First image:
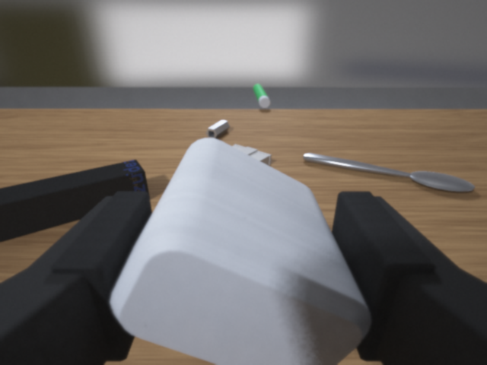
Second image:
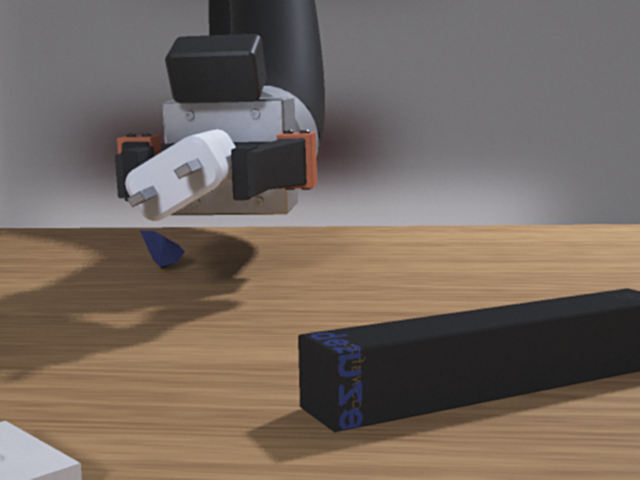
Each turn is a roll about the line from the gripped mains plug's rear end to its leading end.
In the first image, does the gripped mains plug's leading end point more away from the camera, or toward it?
Away
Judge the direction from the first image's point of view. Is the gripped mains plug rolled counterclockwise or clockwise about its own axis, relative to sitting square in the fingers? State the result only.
Clockwise
